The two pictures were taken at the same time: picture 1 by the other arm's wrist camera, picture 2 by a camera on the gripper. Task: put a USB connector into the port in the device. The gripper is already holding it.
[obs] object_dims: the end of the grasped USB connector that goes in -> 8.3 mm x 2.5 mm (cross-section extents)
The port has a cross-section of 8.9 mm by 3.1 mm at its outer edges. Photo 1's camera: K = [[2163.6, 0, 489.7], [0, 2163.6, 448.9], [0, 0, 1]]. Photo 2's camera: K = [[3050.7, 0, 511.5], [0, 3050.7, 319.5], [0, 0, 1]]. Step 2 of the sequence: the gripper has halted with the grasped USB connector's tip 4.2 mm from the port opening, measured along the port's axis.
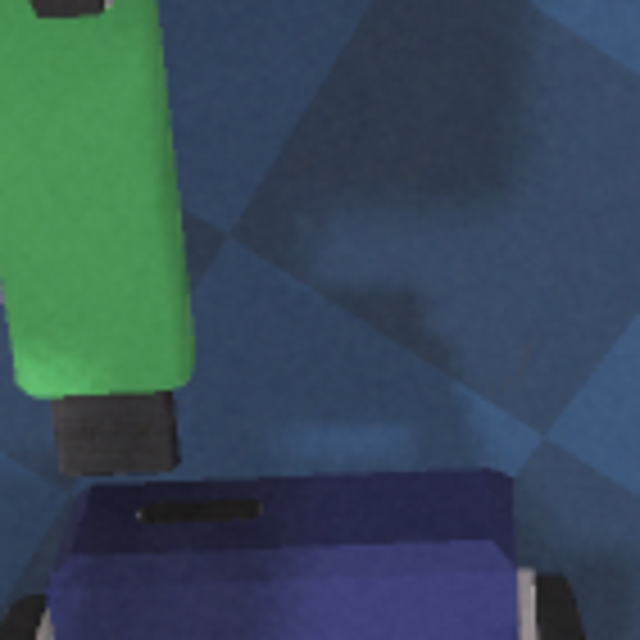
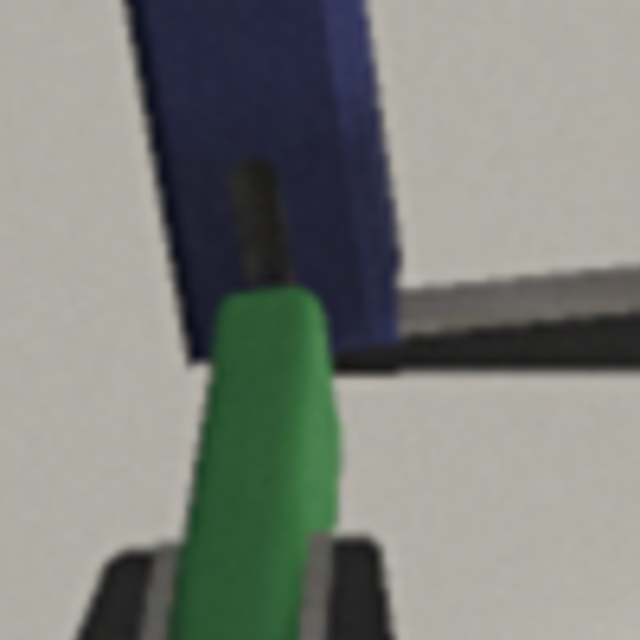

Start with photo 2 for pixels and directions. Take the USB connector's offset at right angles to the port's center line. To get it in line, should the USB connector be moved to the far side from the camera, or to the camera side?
To the camera side, 4.5 mm.
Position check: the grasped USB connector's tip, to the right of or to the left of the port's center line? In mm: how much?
2.3 mm right
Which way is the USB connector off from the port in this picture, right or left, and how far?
Right, 2.3 mm
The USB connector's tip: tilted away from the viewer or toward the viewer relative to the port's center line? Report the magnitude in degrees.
0 degrees
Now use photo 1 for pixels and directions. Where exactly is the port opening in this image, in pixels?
(200, 511)
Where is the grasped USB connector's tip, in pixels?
(120, 468)
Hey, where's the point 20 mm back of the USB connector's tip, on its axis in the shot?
(84, 193)
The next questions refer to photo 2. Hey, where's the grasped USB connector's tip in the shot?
(286, 324)
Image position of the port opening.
(261, 225)
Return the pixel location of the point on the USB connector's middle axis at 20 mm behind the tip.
(269, 482)
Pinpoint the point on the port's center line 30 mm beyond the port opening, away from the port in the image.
(229, 455)
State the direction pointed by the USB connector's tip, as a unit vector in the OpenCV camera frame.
[-0.02, -0.43, 0.90]
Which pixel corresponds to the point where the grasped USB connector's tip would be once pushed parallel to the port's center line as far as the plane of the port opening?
(290, 295)
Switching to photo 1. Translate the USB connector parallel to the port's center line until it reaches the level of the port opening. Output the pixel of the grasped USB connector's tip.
(127, 521)
